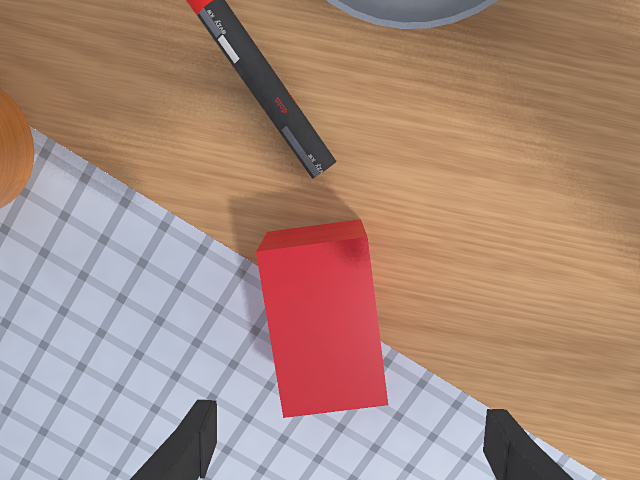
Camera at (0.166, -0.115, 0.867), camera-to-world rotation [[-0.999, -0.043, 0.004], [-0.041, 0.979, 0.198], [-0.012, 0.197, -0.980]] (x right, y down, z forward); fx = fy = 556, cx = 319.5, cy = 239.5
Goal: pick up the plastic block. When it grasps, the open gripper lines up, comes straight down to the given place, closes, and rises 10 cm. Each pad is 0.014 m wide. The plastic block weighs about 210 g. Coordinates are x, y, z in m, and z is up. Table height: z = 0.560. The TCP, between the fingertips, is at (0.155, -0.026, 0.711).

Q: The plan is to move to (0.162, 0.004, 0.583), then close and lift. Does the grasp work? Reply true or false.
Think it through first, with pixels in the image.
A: Open fingertips: (249, 350) and (400, 354)
Their height above the table: 0.023 m
Way in: clear.
The fingers overlap it by 0.028 m from their tips.
Width at the pads: 0.054 m
Once gripped, the pads press on it about 5° from head-on.
Weight: about 210 g
Center of mass: (324, 313), 0.023 m horizontally from the middle of where it's gripped
The pads can hold that.
Answer: true

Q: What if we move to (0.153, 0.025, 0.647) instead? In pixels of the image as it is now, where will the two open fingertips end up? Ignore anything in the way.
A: (248, 451) and (436, 457)

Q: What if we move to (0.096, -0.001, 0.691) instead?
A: (394, 466) and (630, 474)
